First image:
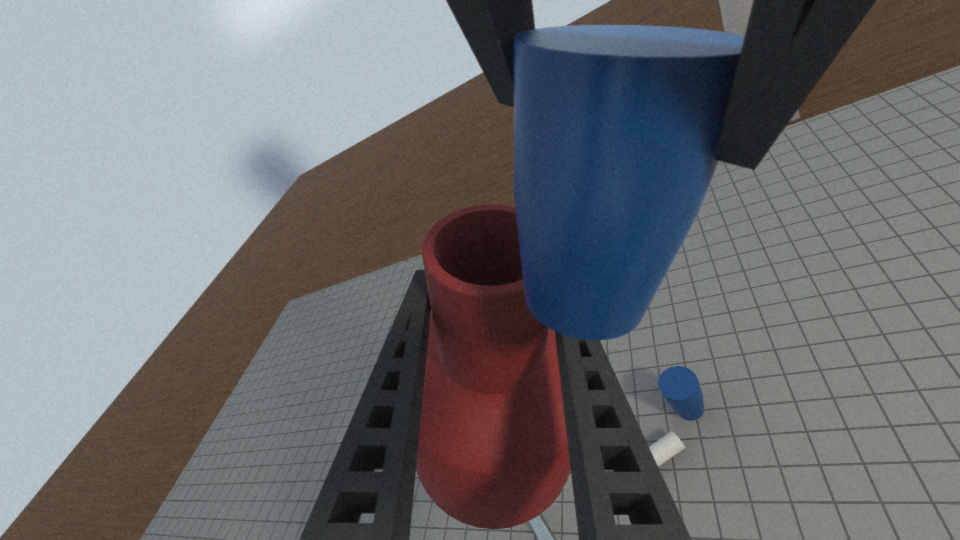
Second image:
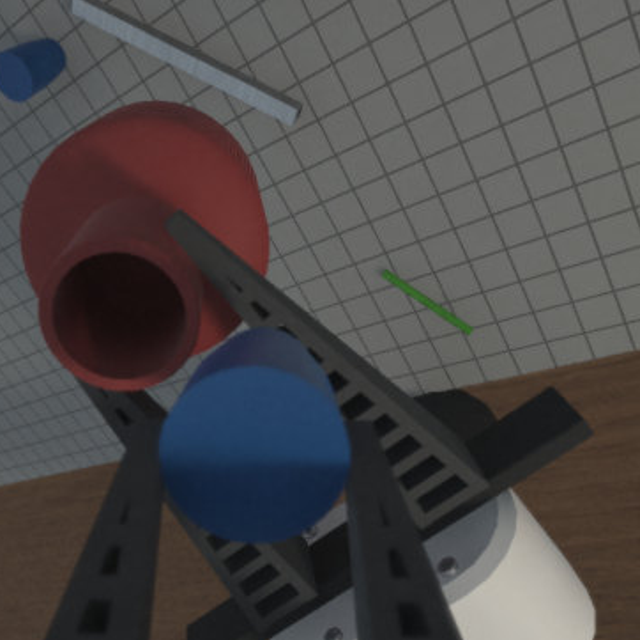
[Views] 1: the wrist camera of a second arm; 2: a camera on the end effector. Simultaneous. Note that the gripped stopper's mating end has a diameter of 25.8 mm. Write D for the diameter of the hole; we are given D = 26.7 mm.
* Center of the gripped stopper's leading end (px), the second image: (262, 378)
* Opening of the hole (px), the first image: (490, 244)
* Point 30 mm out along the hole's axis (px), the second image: (95, 380)
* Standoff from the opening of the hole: 9 mm
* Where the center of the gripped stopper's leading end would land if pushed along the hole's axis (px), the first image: (575, 330)
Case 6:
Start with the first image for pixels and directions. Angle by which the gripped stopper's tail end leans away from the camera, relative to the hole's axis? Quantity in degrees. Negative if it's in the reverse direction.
+9
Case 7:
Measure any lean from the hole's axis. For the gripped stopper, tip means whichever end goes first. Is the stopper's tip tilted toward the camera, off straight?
Yes.
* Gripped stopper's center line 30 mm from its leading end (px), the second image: (256, 433)
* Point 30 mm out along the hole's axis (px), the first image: (489, 120)
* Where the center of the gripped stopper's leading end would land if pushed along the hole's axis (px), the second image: (260, 360)
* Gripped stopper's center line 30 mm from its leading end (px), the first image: (615, 123)
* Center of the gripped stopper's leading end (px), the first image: (582, 298)
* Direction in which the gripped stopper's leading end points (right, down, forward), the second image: [0.06, -0.32, 0.94]
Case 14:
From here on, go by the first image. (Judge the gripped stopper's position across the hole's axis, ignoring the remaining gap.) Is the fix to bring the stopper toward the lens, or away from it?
Away from the lens, 23 mm.
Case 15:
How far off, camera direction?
23 mm too close to the camera.
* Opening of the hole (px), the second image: (119, 318)
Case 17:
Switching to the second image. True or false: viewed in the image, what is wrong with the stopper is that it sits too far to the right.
True
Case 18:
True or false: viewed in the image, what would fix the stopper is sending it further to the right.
False
